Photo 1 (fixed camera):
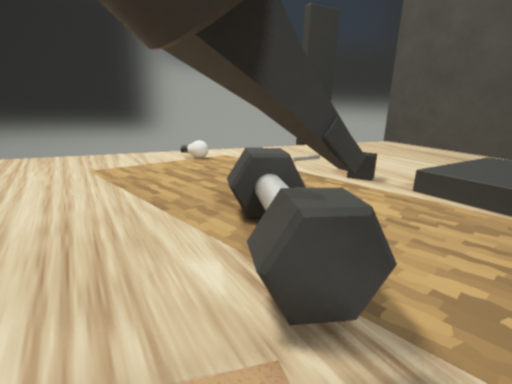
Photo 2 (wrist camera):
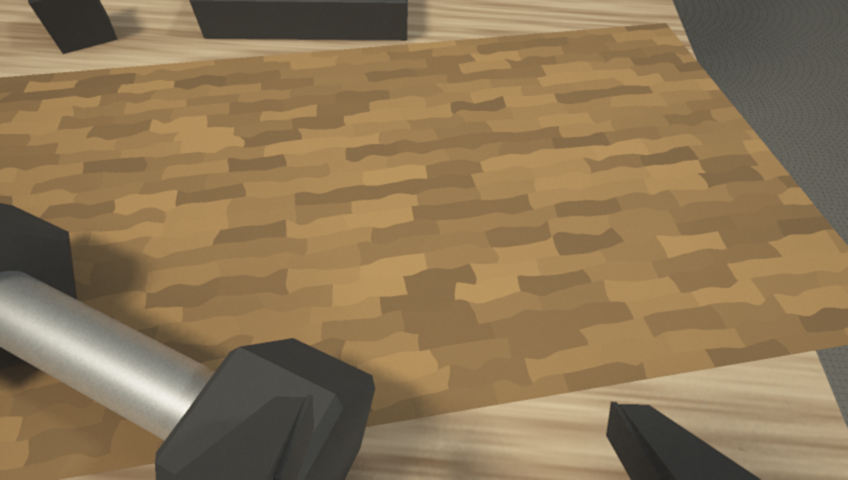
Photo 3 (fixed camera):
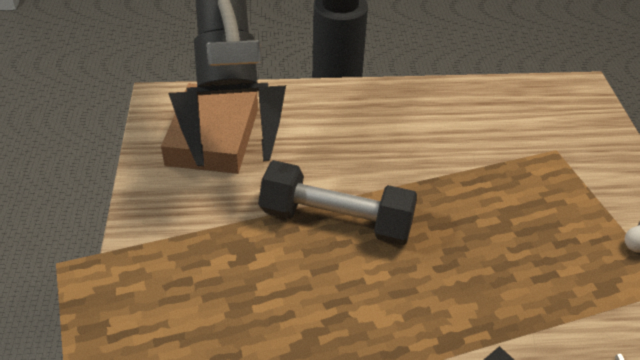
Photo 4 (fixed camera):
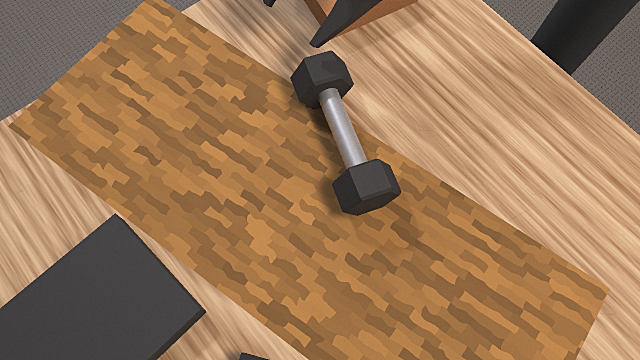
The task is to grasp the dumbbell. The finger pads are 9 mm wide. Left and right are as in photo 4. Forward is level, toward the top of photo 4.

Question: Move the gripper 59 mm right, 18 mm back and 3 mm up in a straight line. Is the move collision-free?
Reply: Yes.
